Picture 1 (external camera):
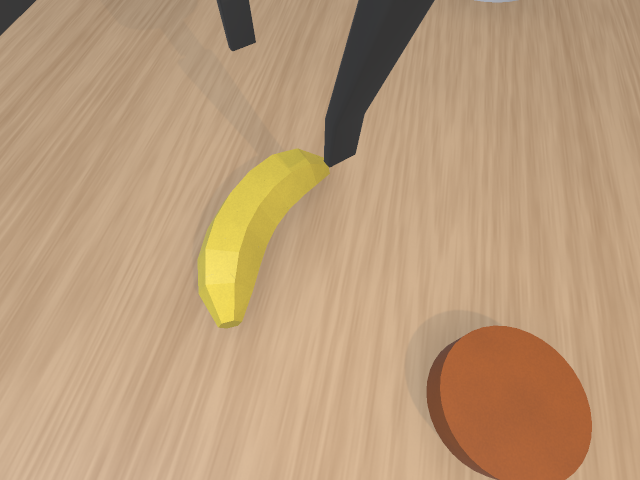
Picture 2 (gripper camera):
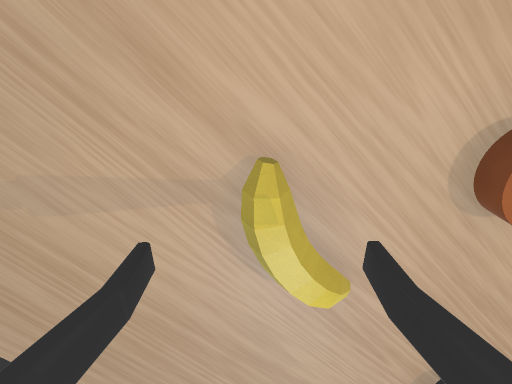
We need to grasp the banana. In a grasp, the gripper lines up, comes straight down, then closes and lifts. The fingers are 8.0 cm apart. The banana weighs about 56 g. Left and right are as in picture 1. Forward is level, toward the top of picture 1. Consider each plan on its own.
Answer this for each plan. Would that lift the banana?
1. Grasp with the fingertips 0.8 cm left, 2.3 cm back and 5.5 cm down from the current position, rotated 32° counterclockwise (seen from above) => Yes
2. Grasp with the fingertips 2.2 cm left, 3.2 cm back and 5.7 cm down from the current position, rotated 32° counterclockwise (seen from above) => Yes
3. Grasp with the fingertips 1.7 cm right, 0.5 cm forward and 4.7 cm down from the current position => No
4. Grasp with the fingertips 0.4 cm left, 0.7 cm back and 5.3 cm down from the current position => Yes
